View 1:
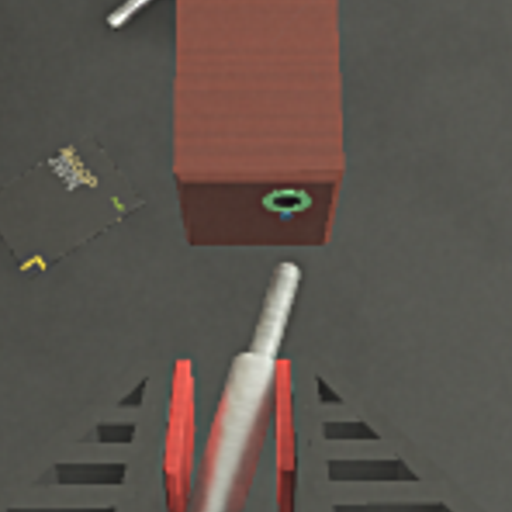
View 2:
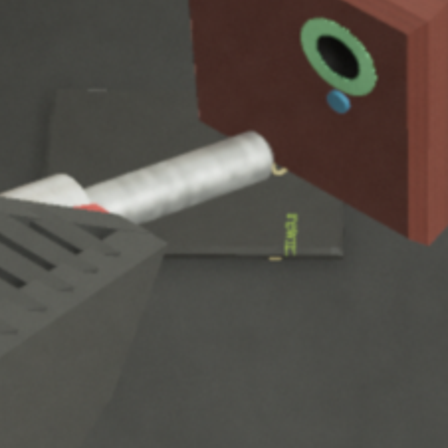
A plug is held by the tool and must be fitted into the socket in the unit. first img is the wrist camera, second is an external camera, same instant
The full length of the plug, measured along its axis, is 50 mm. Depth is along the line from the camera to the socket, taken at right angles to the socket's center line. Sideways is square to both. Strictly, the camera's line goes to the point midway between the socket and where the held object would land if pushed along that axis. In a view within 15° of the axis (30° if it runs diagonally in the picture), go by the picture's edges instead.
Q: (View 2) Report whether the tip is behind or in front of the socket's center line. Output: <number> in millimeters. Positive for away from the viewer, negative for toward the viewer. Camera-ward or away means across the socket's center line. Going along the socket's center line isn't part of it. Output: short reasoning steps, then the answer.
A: View 2: tip at [262, 153], socket at [338, 57]
View 1: tip at [288, 268], socket at [287, 201]
Let g be the gap along the axis, d the offset away from view 2's camera, and s the offset downward in view 2
s ≈ 1.3 mm
In view 2 it looks 9.6 mm out along the axis: 0.84 g + 0.54 d = 9.6
In view 1 it looks 0.0 mm across the axis (right is positive): -0.55 d + 0.83 s = 0.0
Solving: g = 10.2 mm, d = 2.0 mm
Final answer: 2.0
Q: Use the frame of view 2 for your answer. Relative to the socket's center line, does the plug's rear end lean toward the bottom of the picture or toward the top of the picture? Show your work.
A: Tip at [262, 153]
10 mm back along its center line: [159, 190]
If it were straight, that would be at [182, 230]
The difference has a component of 45.5 px toward the top of the picture
At about 13.01 px/mm, that's 45.5 / 13.01 = 3.5 mm
Its rear end leans asin(3.5 / 10) = 20° that way, so its tip points toward the bottom of the picture
Final answer: up
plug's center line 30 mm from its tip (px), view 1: [235, 441]
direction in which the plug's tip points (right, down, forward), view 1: [0.25, -0.82, 0.51]
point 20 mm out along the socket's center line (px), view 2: [180, 208]
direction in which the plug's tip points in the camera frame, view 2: [0.75, -0.34, 0.57]
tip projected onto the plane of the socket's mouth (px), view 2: [339, 78]
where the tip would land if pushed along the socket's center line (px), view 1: [287, 208]
